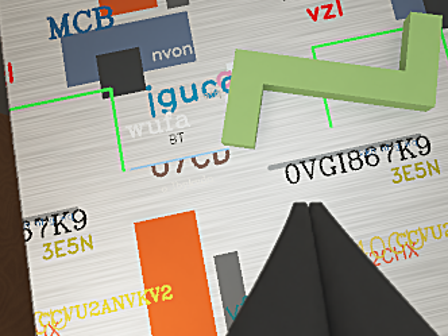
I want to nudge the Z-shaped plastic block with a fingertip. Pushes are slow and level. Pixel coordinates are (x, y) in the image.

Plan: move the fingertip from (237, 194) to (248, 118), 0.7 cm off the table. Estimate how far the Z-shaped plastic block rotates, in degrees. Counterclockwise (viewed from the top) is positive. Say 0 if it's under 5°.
-10
